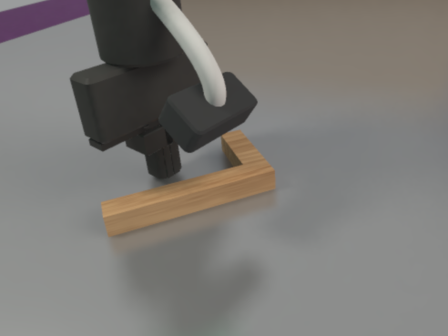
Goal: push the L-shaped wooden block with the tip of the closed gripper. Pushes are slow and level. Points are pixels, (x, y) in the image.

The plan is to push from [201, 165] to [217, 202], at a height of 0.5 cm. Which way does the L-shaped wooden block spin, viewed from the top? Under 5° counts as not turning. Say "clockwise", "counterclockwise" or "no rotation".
no rotation
